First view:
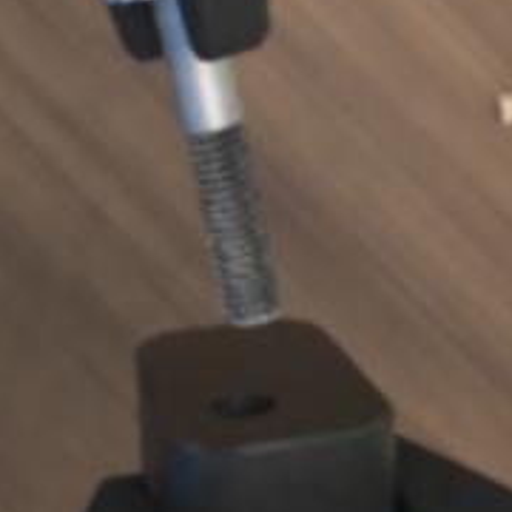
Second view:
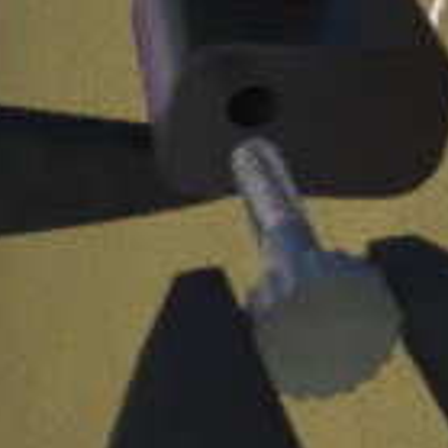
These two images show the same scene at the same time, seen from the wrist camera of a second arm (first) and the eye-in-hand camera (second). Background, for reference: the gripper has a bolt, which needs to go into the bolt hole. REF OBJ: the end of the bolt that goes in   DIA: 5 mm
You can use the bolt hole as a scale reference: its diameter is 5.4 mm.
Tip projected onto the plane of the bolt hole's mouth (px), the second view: (243, 114)
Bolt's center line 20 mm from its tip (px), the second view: (297, 265)
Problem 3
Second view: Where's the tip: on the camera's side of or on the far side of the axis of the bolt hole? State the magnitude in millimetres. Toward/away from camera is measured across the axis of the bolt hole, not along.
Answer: 0.4 mm to the far side
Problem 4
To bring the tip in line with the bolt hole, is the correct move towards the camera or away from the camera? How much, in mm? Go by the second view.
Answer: 0.4 mm towards
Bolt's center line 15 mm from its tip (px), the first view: (216, 138)
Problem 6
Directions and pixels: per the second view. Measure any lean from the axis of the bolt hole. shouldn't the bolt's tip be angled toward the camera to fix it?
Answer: yes
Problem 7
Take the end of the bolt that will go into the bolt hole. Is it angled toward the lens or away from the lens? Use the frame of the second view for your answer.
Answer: Away from the lens
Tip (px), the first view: (254, 314)
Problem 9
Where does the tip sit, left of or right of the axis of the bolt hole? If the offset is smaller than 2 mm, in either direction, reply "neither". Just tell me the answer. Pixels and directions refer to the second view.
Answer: neither
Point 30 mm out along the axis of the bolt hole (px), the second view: (310, 303)
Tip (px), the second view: (256, 160)
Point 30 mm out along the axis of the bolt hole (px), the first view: (227, 45)
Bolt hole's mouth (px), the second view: (252, 107)
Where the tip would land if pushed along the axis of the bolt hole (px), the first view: (256, 407)
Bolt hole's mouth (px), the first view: (244, 405)
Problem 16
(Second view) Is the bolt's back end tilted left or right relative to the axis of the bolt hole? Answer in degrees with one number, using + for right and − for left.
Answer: +2.5
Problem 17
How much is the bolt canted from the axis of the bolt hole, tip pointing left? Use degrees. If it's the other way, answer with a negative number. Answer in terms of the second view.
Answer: +2.5
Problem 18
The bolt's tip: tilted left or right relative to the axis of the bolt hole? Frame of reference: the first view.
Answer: Right
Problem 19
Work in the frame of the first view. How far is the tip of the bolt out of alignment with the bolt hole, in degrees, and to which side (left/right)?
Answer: 8.8 degrees, right
